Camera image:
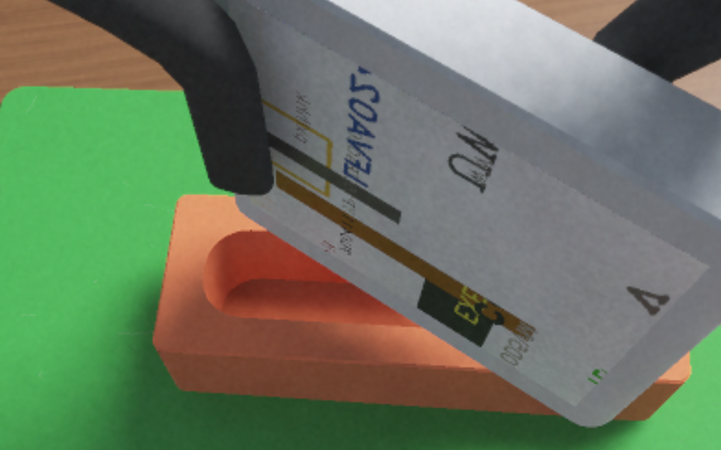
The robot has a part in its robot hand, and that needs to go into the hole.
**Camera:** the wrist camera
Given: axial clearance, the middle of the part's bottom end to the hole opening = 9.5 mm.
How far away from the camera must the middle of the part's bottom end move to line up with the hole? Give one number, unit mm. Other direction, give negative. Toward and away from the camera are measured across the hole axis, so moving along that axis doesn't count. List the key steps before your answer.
Lower end at (422, 288), hole at (418, 281)
Gap along the axis ≈ 9.5 mm
Pushed straight in, it lands at (418, 318)
Its miss has a component of 36.4 px towards the camera
Scale that way ≈ 5.73 px/mm
Offset = 36.4 / 5.73 = 6.4 mm
So: 6.4
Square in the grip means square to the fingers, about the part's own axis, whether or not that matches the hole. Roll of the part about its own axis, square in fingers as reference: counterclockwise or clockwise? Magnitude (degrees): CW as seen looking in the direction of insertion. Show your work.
Across its lower end, its midline runs from (248, 180) to (613, 406)
Square in the fingers, that would run from (207, 268) to (640, 308)
So it's rolled about 30° clockwise
So: clockwise, 30°
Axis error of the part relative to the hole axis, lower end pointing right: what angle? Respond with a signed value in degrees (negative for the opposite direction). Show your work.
Lower end at (422, 288)
30 mm back along its center line: (461, 159)
If it were straight, that would be at (442, 154)
The difference has a component of 19.4 px right
At about 9.28 px/mm, that's 19.4 / 9.28 = 2.1 mm
Its back end leans asin(2.1 / 30) = 4° that way, so its lower end points left
So: -4
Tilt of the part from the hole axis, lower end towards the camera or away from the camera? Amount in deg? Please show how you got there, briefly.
If it were straight, the part would be seen about 29° from end-on
It's seen about 29° from end-on
Its back end leans 29 - 29 = 0°
So: 0°
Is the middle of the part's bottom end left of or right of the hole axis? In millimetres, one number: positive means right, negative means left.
0.8
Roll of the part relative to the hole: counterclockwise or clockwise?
clockwise
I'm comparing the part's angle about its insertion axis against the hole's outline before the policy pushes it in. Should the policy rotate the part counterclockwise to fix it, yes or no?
Yes.
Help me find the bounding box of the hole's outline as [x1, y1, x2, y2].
[198, 228, 643, 340]
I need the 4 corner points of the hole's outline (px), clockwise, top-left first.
(211, 228), (639, 248), (643, 340), (198, 314)
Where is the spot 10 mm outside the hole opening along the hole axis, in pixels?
(422, 247)
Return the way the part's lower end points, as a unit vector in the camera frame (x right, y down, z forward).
[-0.01, 0.31, 0.95]
